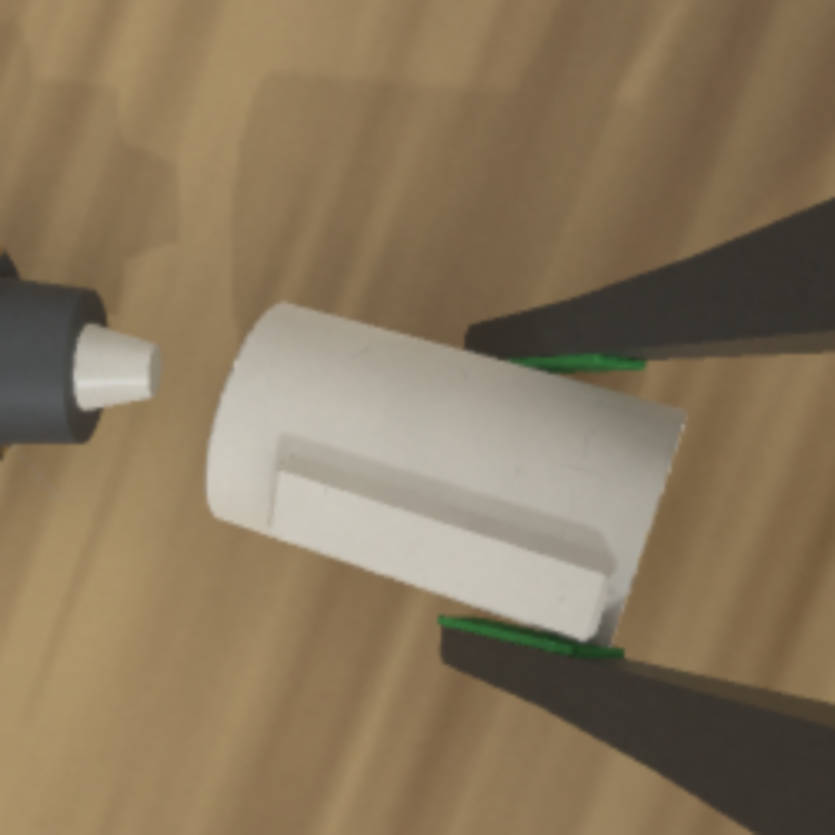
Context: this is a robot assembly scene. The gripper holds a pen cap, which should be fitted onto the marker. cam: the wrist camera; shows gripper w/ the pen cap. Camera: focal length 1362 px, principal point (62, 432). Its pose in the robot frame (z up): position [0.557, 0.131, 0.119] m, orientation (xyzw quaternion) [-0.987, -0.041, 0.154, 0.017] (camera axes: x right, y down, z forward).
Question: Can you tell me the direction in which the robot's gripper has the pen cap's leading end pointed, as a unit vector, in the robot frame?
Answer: [-0.97, 0.22, -0.11]
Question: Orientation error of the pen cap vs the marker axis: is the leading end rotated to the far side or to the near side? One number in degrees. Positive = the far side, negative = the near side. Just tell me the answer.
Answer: 7.1
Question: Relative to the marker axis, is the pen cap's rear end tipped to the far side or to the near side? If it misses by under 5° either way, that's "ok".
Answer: Near side
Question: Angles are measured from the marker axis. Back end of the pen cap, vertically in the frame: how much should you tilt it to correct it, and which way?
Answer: 12.4°, up
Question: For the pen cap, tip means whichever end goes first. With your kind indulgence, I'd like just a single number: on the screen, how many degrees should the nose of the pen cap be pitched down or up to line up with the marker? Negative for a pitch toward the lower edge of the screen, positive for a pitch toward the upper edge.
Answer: -12.4°
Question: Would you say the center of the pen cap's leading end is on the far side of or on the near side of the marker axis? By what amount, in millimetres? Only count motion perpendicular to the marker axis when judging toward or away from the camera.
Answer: Near side, 0.3 mm
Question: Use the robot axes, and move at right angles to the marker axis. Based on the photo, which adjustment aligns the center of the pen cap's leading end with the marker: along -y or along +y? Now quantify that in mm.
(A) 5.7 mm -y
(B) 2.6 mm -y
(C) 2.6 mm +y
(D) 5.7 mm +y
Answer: C
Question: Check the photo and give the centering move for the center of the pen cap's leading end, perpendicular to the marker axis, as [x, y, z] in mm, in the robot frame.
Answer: [0.0, 2.6, -0.1]
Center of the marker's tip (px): (155, 371)
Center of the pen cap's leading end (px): (251, 410)
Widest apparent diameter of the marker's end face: 53 px
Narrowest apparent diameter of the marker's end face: 13 px
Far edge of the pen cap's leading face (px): (281, 414)
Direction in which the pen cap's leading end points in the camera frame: [-0.87, -0.29, 0.40]
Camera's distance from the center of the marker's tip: 10.9 cm
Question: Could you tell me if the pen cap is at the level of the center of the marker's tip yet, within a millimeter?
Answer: No
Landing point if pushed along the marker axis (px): (151, 403)
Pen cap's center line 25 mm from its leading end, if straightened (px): (594, 435)
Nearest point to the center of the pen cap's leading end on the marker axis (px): (254, 377)
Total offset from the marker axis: 2.6 mm
